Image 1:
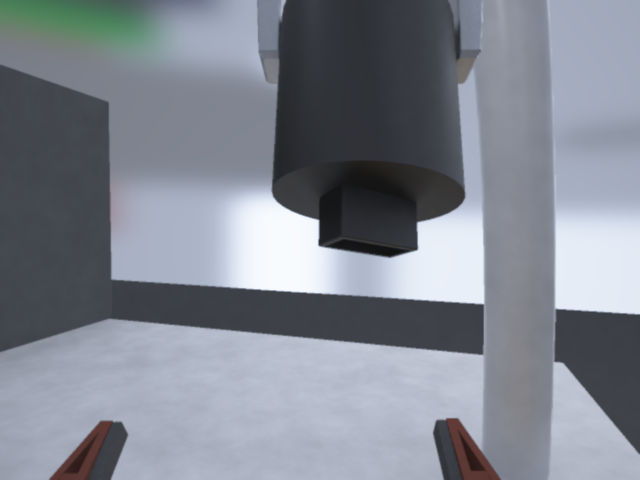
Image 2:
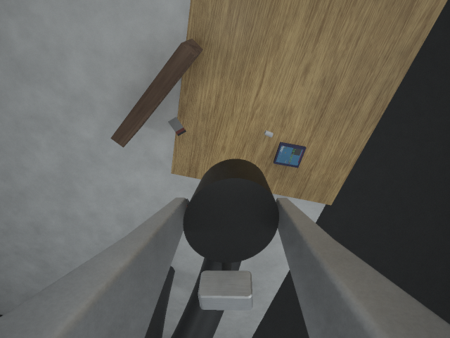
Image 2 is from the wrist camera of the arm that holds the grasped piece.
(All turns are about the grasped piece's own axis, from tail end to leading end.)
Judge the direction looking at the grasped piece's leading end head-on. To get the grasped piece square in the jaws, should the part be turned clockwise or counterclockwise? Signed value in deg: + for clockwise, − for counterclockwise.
-31
